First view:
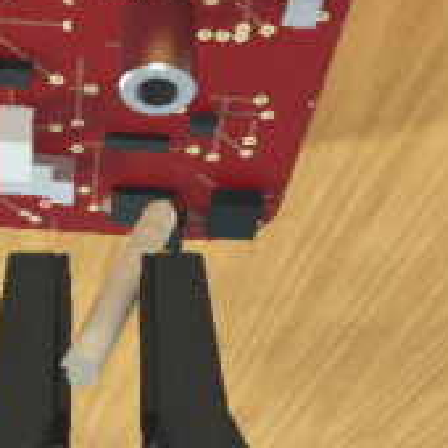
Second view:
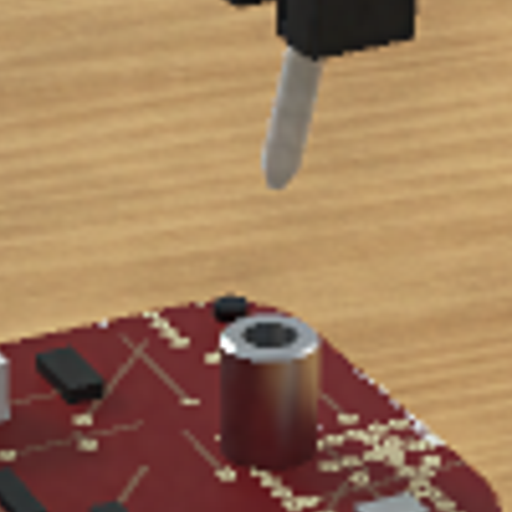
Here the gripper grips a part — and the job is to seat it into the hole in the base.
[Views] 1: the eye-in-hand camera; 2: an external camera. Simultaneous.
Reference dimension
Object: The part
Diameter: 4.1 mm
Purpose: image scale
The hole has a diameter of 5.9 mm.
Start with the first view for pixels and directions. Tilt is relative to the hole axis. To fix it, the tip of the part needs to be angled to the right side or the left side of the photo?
It needs to be angled to the left side.

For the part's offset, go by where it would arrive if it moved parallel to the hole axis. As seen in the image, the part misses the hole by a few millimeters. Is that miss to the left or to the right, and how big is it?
To the right, 1.5 mm

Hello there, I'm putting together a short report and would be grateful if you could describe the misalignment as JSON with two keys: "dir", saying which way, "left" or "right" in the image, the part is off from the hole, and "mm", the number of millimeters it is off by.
{"dir": "right", "mm": 1.5}

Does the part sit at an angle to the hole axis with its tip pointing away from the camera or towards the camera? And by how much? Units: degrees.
25 degrees away

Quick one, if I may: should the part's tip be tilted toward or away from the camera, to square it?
Toward
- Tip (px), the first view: (165, 205)
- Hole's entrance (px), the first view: (157, 92)
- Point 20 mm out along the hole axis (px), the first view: (153, 221)
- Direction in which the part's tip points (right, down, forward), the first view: [0.30, -0.60, 0.74]
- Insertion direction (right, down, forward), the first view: [0.04, -0.90, 0.44]
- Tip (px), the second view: (274, 189)
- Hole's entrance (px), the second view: (270, 335)
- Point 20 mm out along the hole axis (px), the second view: (272, 158)
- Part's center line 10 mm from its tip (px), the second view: (297, 93)
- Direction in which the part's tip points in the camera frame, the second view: [-0.22, 0.97, -0.07]
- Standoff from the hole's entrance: 17.2 mm
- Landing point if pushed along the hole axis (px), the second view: (272, 342)
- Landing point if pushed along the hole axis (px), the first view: (168, 95)

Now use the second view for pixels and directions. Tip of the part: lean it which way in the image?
Right

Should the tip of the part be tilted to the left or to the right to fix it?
The tip should be tilted to the right.
